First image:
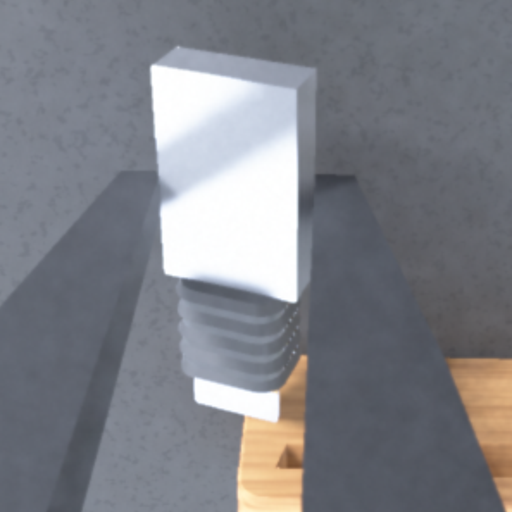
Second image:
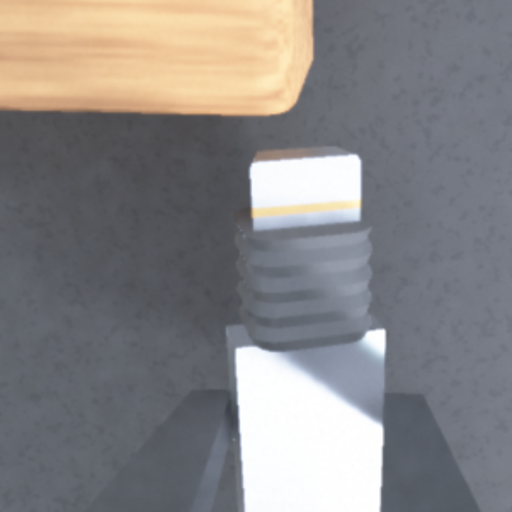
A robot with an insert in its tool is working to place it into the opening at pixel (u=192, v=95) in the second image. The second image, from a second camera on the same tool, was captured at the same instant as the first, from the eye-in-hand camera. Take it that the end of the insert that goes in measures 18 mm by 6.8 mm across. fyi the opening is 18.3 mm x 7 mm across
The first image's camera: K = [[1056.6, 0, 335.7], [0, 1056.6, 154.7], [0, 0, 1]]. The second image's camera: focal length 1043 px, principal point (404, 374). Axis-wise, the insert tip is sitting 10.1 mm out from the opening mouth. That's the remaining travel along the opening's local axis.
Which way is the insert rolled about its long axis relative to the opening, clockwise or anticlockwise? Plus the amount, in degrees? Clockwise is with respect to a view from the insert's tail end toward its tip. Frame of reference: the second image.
19 degrees clockwise
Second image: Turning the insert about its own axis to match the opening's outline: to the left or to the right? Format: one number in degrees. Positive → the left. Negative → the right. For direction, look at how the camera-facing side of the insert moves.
19
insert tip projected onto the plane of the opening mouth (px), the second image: (299, 91)
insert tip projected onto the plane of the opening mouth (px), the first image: (243, 439)
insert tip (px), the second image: (300, 153)
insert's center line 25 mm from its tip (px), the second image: (304, 294)
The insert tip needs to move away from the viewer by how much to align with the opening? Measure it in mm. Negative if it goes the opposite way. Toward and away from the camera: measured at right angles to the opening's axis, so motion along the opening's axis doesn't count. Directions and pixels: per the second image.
-2
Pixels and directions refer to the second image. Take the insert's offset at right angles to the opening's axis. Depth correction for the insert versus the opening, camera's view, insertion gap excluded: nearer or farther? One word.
nearer
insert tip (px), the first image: (242, 401)
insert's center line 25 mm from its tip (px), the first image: (240, 301)
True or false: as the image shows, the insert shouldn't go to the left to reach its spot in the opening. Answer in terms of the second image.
False
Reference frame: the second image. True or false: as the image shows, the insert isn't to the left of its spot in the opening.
True
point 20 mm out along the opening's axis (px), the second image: (201, 218)
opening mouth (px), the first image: (320, 456)
